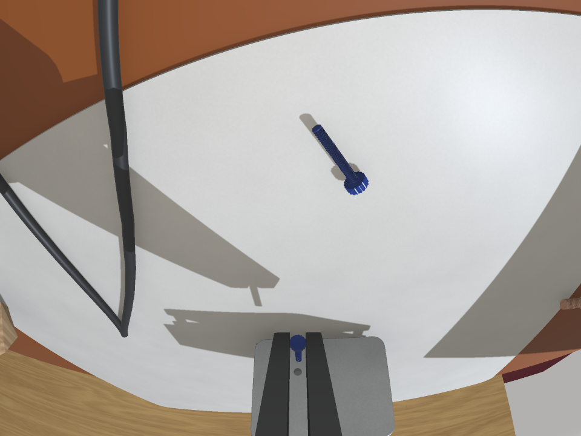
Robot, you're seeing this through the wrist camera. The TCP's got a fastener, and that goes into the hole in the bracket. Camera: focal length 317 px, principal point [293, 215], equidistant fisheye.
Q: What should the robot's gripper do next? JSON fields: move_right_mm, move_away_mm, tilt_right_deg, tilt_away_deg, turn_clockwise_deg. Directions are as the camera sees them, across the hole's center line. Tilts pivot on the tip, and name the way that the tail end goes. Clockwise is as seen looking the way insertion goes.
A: {"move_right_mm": -0.6, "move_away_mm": -0.1, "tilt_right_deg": 1, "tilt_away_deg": 1, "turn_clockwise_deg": 0}
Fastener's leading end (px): [298, 359]
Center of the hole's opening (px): [297, 371]
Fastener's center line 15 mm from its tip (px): [298, 349]
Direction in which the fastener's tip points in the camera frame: [0.03, 0.69, 0.72]
